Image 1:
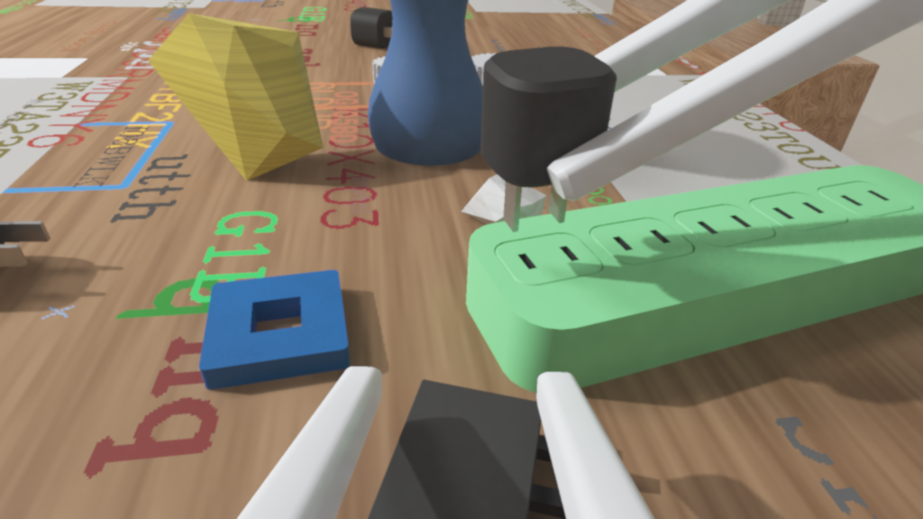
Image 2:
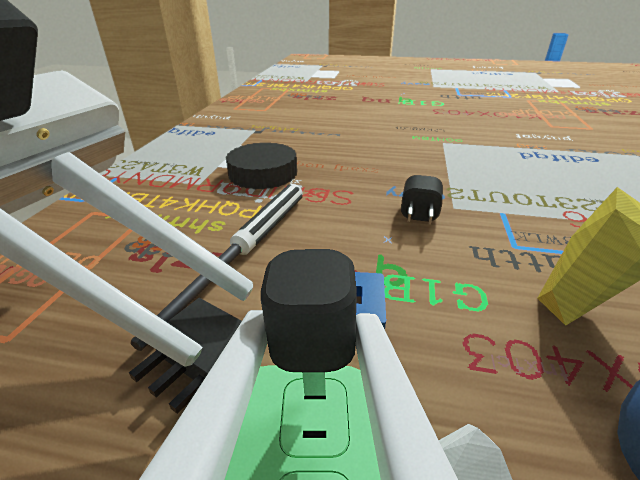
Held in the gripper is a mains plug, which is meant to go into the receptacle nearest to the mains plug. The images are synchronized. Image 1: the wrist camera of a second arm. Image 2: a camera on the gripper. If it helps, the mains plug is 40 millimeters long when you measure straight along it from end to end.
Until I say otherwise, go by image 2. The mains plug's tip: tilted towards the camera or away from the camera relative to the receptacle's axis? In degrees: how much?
2° towards
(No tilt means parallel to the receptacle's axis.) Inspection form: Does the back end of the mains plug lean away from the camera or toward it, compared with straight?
The back end leans 2° away from the camera.
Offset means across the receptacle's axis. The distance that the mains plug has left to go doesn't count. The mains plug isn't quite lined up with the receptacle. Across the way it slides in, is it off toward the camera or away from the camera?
away
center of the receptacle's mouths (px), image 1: (548, 257)
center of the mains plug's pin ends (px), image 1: (533, 221)
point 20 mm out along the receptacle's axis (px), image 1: (558, 190)
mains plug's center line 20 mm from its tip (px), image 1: (540, 149)
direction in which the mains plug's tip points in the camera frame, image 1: [-0.02, 0.79, 0.61]
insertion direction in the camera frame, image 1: [-0.04, 0.82, 0.57]
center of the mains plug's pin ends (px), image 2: (315, 376)
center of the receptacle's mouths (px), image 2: (314, 414)
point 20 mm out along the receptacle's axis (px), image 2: (313, 375)
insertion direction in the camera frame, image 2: [0.01, 0.82, 0.57]
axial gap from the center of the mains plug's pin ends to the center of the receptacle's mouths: 12 mm
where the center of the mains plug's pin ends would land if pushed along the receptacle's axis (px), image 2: (316, 398)
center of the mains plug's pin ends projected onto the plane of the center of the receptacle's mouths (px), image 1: (528, 259)
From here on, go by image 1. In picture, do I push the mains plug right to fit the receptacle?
Yes
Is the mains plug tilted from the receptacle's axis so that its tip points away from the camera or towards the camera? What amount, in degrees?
3° away
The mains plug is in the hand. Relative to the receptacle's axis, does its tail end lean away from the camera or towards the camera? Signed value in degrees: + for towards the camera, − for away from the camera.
+3
